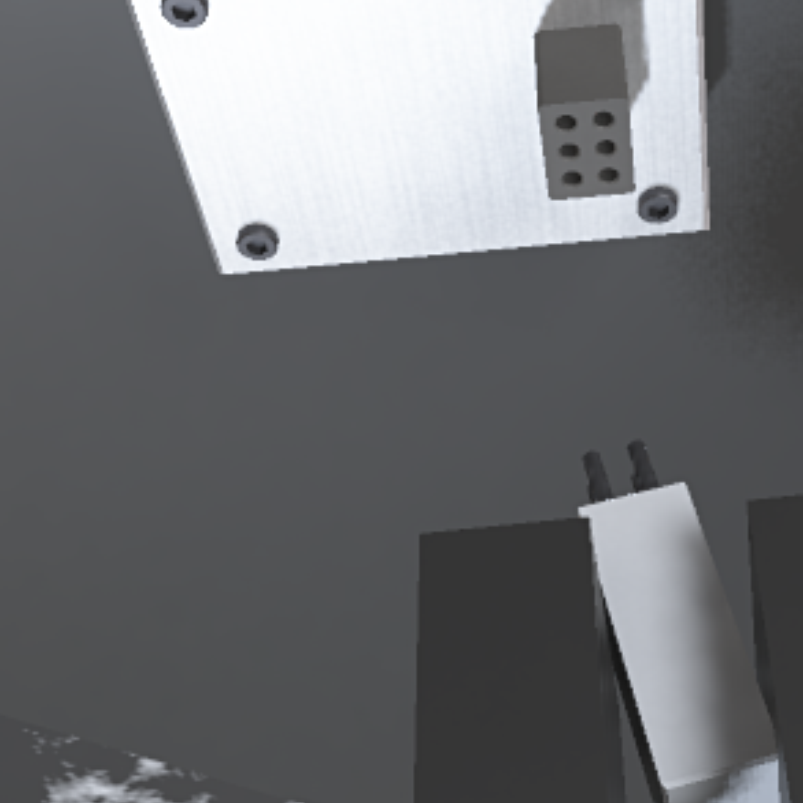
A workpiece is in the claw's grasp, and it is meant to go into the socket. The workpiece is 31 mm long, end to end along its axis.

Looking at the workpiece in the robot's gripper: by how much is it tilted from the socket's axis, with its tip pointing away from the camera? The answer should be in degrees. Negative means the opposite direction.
4
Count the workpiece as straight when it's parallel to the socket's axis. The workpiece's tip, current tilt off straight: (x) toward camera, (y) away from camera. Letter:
y
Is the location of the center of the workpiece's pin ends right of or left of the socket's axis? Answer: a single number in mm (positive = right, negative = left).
0.3
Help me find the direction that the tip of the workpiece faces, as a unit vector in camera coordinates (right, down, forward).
[-0.23, -0.70, 0.68]
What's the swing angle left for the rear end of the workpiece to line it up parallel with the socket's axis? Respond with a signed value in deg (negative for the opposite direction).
10
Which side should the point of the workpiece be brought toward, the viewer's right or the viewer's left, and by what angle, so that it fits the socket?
The viewer's right, 10°
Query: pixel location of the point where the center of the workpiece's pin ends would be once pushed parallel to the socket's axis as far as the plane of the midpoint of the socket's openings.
(588, 117)
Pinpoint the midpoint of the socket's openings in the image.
(587, 150)
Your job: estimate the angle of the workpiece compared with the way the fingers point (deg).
10
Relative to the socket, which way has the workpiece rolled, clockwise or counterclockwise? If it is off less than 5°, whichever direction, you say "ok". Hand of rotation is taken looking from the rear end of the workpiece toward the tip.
ok
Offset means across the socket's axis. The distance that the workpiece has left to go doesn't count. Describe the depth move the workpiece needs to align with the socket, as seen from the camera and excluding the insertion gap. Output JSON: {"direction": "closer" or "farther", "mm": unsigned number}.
{"direction": "farther", "mm": 4.1}
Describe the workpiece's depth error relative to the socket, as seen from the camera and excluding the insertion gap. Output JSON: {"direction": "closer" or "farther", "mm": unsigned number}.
{"direction": "closer", "mm": 4.1}
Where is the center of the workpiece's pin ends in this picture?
(617, 481)
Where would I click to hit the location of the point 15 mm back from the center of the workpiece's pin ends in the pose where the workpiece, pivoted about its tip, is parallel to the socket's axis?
(631, 646)
